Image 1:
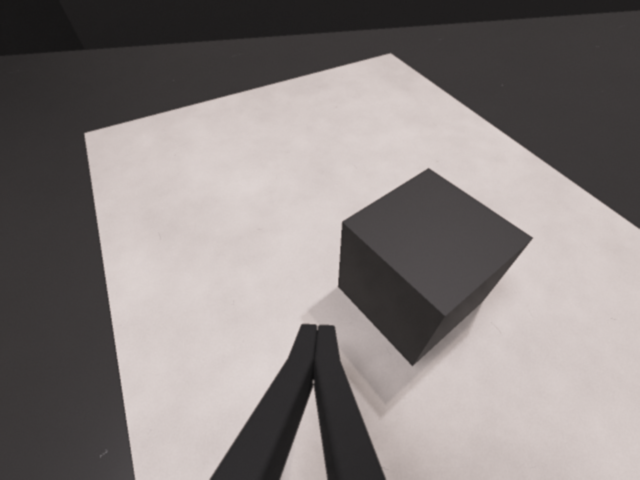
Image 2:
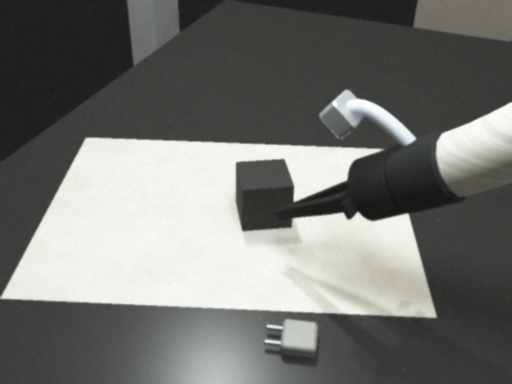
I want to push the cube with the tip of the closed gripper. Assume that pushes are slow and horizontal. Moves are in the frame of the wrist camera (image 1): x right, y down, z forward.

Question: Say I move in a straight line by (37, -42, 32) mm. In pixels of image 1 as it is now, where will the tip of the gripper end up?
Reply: (395, 231)

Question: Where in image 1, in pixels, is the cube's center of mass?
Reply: (420, 266)

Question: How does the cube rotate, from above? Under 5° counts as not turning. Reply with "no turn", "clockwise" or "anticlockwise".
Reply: clockwise
